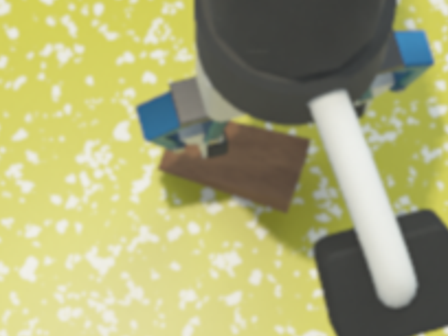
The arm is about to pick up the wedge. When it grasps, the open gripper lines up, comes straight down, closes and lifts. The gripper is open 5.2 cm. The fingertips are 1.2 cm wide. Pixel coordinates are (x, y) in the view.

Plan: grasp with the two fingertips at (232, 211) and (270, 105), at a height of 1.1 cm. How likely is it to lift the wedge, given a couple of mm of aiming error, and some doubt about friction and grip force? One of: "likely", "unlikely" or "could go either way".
likely
